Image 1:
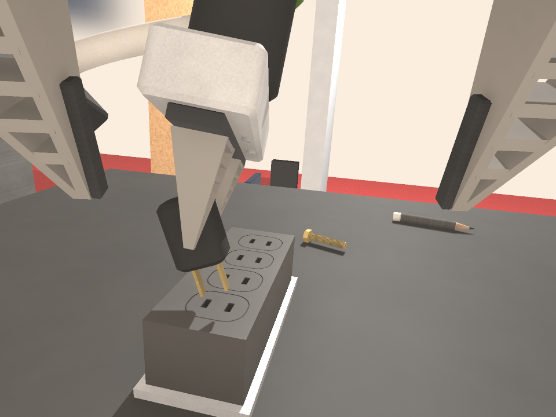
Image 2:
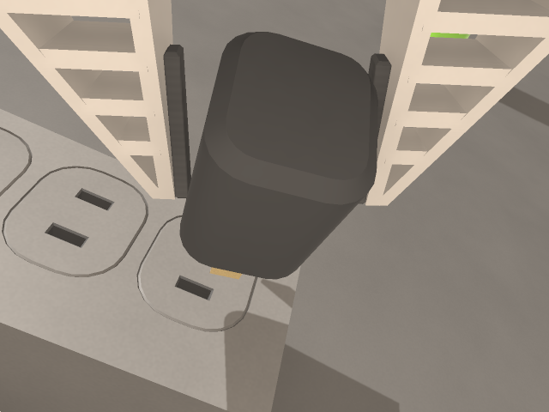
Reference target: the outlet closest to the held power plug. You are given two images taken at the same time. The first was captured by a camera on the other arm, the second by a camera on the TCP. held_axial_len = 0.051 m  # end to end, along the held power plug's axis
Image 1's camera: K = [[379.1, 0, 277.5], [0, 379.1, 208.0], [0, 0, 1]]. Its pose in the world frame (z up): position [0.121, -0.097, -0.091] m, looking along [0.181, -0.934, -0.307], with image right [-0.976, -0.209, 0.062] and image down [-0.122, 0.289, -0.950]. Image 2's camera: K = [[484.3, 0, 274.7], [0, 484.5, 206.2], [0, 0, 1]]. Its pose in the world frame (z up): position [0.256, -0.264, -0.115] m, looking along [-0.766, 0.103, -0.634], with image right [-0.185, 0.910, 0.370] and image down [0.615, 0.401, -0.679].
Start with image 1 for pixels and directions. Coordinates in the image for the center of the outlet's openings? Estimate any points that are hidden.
(217, 305)

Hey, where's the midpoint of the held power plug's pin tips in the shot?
(215, 291)

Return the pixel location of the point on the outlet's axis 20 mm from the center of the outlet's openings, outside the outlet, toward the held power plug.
(218, 271)

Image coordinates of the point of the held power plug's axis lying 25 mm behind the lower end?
(200, 246)

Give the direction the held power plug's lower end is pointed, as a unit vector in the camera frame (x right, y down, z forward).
[0.26, 0.94, 0.21]

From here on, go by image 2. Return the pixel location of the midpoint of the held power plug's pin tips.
(229, 246)

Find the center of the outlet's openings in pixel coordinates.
(203, 267)

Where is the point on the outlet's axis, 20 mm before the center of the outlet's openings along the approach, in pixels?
(230, 209)

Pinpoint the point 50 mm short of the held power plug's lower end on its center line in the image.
(302, 104)

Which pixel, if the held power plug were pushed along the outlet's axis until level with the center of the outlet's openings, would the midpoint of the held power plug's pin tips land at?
(216, 273)

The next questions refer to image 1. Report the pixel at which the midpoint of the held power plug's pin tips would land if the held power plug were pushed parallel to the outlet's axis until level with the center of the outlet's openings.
(215, 308)

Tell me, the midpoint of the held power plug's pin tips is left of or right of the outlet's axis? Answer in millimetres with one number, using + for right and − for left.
-1.3

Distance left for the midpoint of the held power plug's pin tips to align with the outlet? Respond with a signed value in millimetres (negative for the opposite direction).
-1.3

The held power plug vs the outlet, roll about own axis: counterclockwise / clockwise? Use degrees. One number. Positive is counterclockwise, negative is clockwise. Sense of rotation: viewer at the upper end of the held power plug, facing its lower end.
10.8

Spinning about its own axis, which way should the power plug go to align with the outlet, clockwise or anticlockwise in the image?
It should go clockwise.

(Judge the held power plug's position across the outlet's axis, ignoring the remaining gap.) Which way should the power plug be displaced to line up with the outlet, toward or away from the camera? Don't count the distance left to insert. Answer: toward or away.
away

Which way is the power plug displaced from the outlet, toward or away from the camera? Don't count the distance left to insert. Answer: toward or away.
toward

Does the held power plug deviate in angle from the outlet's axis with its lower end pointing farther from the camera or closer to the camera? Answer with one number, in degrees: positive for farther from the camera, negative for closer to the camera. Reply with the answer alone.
-8.1

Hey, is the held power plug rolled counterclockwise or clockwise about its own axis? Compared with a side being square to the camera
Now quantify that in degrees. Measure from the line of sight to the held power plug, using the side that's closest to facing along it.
Clockwise, 18.3°
